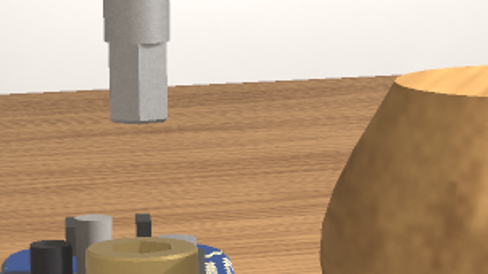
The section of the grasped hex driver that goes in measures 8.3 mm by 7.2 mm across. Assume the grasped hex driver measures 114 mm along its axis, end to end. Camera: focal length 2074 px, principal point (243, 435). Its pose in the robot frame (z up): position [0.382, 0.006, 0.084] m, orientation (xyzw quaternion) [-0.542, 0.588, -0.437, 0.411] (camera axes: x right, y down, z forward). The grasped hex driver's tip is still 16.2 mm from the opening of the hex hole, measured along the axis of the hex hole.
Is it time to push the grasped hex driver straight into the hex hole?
Yes. It's lined up and straight, so slide it straight in.
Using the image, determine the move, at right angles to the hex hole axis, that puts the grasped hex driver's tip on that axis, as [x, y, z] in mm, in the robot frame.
[-0.1, 0.0, 0.0]
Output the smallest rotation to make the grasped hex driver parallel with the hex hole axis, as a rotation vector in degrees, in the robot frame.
[0, 0, 0]
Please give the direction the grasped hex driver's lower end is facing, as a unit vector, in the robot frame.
[0.00, 0.00, -1.00]
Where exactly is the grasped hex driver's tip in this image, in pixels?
(139, 120)
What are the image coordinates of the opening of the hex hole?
(141, 247)
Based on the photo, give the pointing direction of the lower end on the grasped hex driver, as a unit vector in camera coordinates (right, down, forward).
[0.01, 0.96, 0.28]
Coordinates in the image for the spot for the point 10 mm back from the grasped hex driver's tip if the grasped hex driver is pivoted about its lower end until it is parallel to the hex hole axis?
(137, 40)
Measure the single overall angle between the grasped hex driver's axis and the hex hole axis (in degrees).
0
